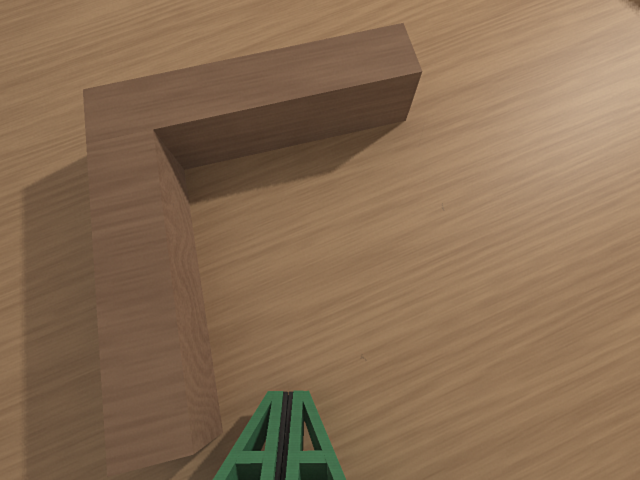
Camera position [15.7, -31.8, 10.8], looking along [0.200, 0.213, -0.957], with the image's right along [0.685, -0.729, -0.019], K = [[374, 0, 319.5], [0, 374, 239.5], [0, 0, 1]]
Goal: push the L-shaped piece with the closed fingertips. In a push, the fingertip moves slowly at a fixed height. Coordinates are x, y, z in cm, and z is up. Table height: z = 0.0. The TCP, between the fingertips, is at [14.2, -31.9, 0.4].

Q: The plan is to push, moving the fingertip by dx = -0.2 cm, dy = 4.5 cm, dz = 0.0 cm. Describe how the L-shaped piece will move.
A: It slides, and turns clockwise by about 20° (seen from above).

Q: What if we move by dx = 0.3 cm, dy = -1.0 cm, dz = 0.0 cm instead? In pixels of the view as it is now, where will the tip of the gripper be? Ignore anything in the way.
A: [325, 420]

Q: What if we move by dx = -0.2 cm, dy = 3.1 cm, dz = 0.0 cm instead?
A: [204, 323]

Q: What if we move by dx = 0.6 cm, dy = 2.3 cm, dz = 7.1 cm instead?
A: [77, 253]
